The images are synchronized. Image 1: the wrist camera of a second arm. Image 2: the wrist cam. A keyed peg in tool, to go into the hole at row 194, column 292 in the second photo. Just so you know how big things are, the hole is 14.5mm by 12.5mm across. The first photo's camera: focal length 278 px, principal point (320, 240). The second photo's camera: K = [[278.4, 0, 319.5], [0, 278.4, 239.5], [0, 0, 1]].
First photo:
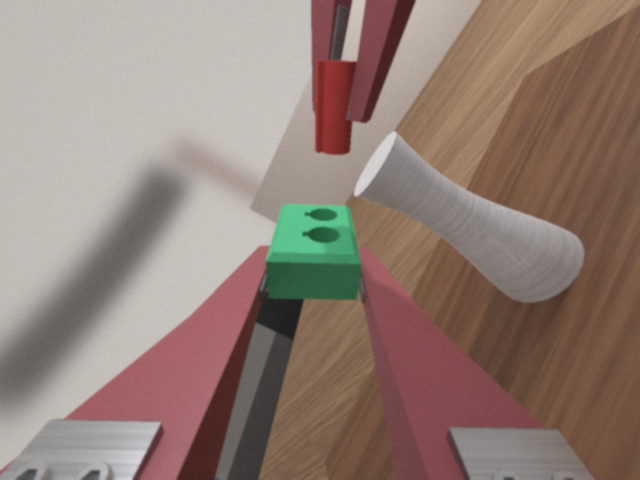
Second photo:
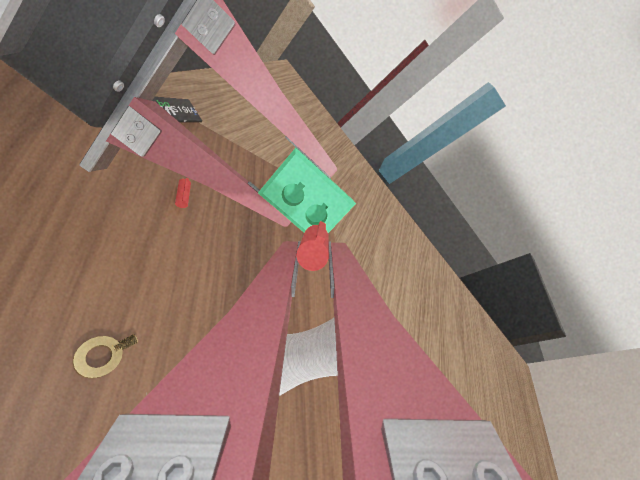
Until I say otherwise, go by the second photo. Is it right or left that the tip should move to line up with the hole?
left
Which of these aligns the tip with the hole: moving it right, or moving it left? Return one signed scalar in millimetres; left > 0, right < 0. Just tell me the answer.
13.0
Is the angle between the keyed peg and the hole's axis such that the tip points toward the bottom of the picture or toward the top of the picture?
down
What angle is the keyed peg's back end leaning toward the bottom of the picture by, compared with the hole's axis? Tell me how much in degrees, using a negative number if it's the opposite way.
-2.4
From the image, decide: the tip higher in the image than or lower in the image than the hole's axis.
lower
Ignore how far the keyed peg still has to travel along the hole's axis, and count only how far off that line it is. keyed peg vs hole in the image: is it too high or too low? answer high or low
low
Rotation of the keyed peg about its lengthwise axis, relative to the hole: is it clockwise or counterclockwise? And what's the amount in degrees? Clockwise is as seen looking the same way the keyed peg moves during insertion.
counterclockwise, 17.4 deg
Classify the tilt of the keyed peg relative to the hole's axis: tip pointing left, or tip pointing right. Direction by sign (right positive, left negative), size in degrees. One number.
2.1
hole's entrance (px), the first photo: (323, 234)
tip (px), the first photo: (335, 150)
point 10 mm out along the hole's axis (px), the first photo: (324, 210)
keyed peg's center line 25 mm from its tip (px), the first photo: (338, 77)
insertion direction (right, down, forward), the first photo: [-0.03, 0.86, 0.52]
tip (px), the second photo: (316, 237)
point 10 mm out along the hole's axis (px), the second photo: (291, 197)
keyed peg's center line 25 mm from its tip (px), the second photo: (313, 252)
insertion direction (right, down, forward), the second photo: [0.00, -0.29, 0.96]
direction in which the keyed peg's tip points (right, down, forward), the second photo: [0.03, -0.24, 0.97]
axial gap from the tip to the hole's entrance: 26.6 mm
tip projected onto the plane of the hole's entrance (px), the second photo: (316, 224)
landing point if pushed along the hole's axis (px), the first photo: (331, 211)
